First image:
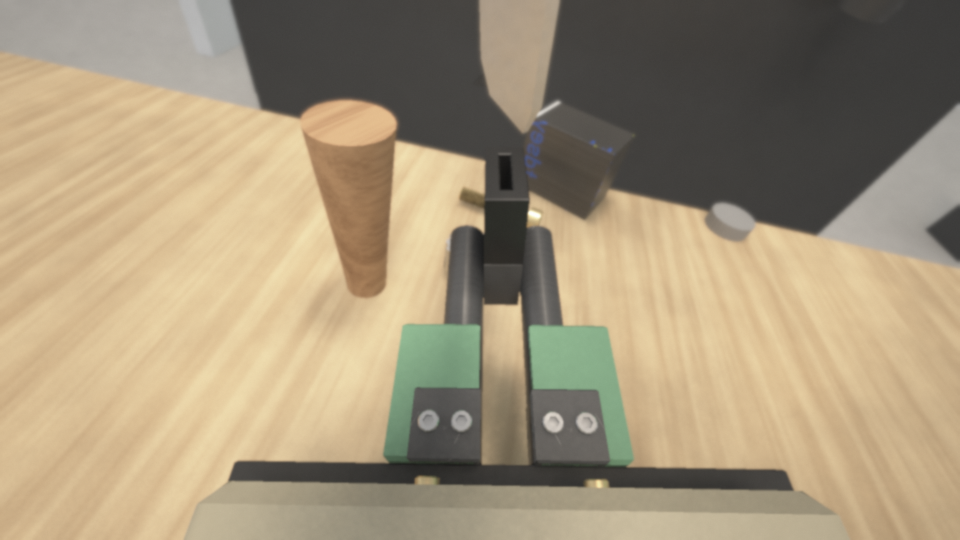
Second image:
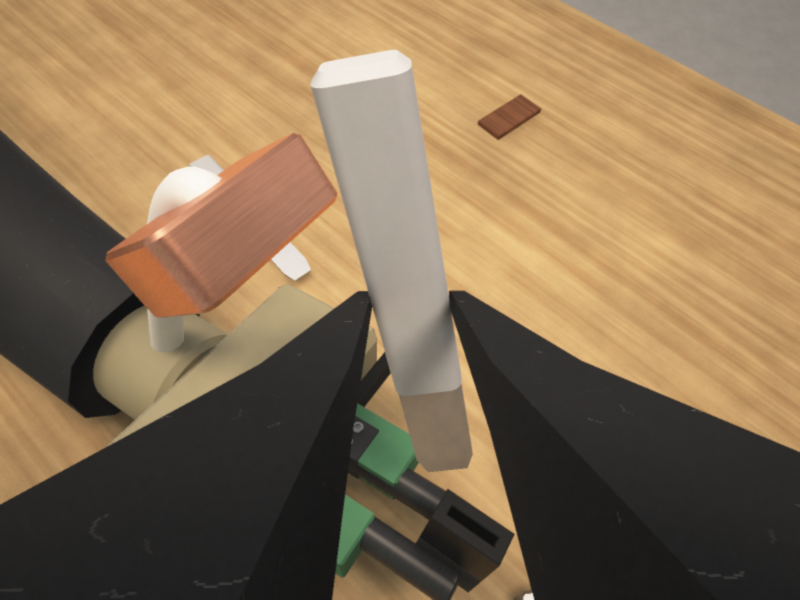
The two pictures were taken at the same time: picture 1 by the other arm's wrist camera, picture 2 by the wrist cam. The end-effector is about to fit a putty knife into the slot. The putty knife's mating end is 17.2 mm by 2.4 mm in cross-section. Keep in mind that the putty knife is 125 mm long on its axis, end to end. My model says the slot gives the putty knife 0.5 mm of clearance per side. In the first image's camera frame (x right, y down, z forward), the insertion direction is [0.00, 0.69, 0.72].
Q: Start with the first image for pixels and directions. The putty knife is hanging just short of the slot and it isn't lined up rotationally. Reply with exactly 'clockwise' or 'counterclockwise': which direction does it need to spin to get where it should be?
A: clockwise
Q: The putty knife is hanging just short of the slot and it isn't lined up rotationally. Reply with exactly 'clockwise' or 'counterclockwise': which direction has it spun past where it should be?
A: counterclockwise
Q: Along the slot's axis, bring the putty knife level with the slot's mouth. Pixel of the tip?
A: (503, 206)
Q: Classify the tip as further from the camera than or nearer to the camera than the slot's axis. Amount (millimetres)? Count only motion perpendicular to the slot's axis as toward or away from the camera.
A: Nearer, 16.5 mm
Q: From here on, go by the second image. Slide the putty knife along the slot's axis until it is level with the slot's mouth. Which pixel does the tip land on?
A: (433, 494)
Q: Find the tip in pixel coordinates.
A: (447, 468)
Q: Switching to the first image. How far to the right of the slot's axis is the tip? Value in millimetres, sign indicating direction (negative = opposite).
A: -0.1
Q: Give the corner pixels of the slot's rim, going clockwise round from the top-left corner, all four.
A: (499, 153), (510, 153), (513, 189), (500, 189)
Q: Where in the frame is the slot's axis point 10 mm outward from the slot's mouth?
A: (507, 138)
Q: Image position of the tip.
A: (508, 112)
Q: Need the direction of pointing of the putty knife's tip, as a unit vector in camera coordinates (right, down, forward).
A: [0.03, 0.38, 0.92]
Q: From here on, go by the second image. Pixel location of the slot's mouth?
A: (472, 525)
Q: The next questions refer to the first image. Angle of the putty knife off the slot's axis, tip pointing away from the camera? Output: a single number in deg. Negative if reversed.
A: 21
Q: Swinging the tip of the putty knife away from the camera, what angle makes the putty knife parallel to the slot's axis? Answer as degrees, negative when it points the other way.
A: -21
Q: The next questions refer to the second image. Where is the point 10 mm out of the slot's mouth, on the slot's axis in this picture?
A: (480, 516)
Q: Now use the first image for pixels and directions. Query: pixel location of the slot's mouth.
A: (505, 170)
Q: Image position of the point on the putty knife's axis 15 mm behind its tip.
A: (512, 49)
